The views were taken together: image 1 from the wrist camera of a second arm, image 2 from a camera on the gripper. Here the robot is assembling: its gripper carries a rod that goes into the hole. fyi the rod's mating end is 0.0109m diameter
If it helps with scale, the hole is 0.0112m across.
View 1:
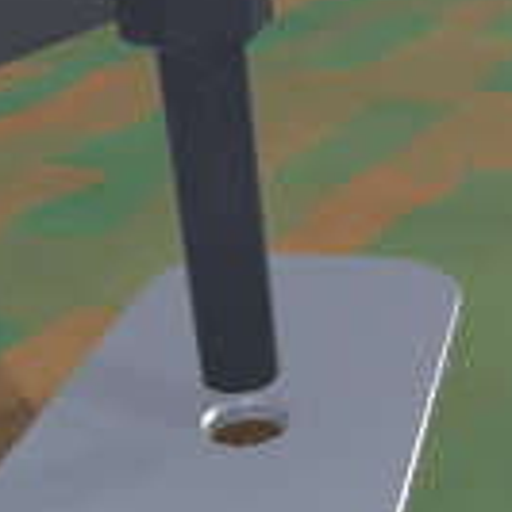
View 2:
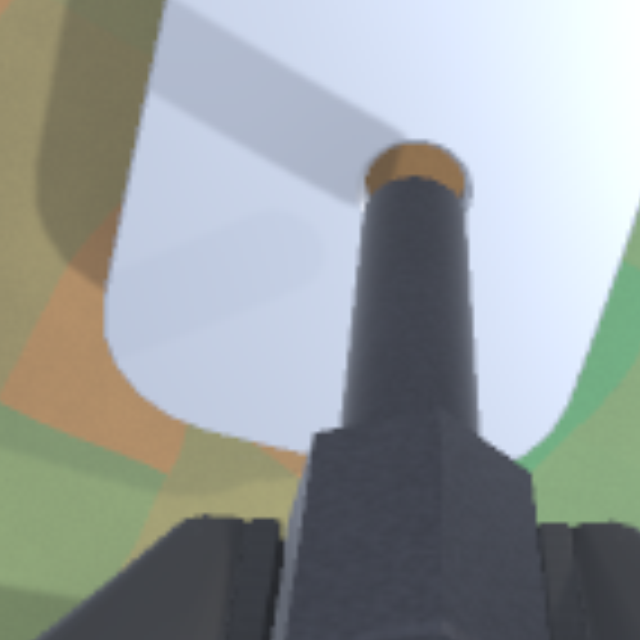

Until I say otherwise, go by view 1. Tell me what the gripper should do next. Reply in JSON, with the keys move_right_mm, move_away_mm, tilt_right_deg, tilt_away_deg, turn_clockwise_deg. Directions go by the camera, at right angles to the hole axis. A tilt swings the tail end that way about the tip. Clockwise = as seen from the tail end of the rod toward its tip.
{"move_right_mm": 0.0, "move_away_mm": -0.1, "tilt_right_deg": 0, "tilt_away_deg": 0, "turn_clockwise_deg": 0}
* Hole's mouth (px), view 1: (245, 421)
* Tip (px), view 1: (240, 373)
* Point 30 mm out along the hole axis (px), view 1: (221, 223)
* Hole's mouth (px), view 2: (414, 191)
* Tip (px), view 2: (414, 221)
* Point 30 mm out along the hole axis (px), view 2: (411, 333)
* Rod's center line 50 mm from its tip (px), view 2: (407, 531)
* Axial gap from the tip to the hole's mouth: 7.8 mm
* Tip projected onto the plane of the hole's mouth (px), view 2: (414, 190)
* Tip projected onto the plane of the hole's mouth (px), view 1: (246, 420)
